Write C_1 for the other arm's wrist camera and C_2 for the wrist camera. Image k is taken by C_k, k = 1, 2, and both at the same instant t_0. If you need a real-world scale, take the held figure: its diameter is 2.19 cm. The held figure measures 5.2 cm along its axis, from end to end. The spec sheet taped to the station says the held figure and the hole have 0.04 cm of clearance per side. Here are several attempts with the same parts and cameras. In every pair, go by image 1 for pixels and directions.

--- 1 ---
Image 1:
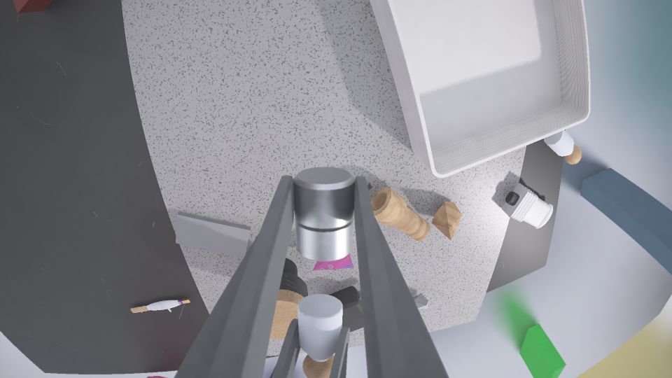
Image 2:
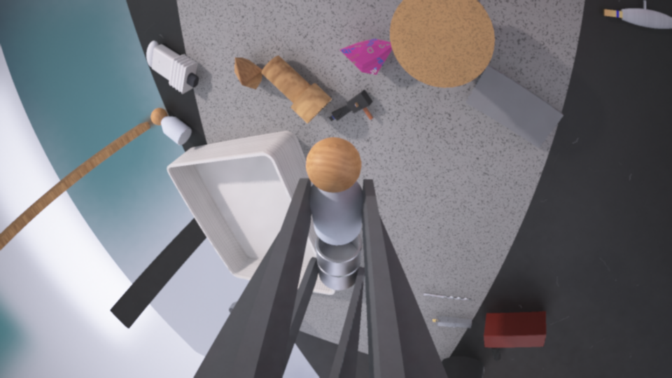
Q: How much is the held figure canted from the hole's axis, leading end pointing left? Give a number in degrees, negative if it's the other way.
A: -1
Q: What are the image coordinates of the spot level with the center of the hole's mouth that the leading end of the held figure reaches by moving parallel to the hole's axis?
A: (319, 257)
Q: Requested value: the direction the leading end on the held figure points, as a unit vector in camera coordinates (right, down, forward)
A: [0.02, -0.97, -0.22]

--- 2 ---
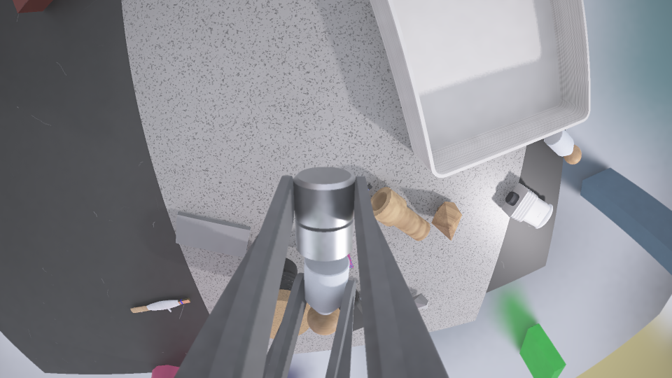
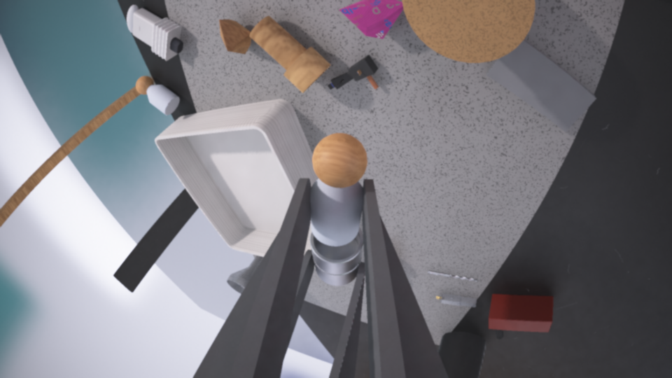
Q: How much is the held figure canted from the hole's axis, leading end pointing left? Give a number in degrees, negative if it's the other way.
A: -2
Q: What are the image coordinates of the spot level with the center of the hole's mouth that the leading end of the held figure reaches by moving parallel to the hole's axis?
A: (326, 244)
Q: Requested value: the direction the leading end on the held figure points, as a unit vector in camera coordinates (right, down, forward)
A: [0.06, -0.90, -0.44]

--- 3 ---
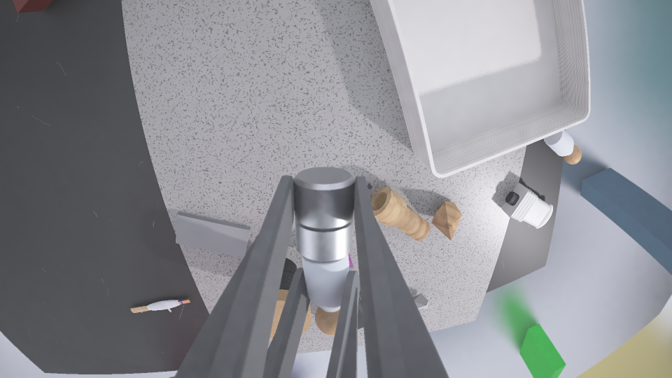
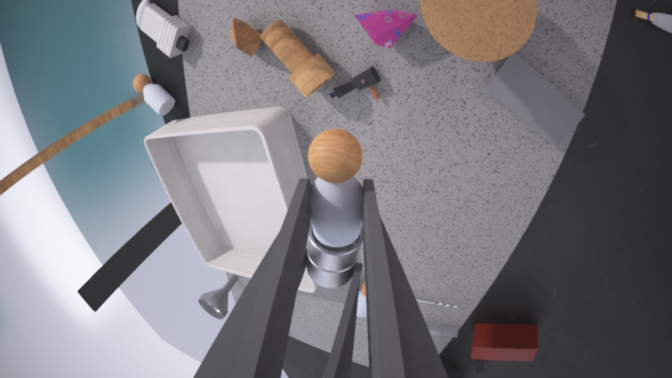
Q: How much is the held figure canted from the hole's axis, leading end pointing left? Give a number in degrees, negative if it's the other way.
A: +6
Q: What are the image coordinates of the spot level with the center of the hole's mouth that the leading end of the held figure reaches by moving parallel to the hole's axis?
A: (324, 246)
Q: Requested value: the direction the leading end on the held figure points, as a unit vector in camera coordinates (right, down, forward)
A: [-0.09, -0.94, -0.34]

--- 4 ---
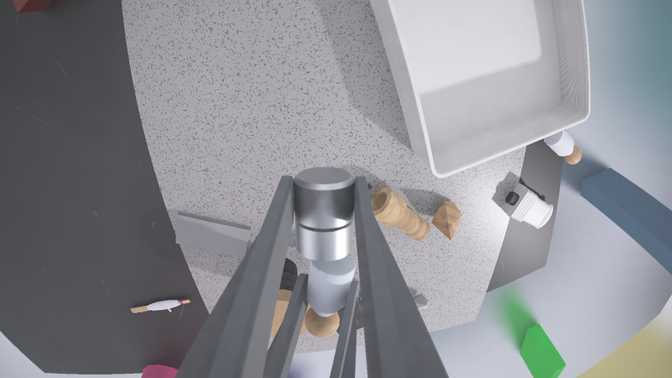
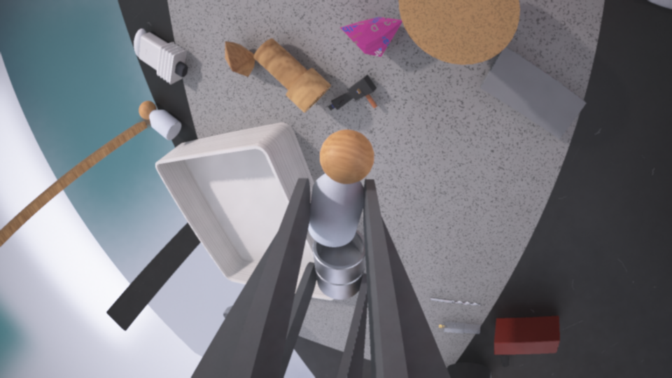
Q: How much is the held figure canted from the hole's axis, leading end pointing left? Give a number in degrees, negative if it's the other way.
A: -9
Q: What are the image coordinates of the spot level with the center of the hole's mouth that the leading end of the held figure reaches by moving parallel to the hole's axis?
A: (333, 243)
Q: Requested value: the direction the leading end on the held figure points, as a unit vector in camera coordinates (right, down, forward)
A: [0.16, -0.91, -0.39]
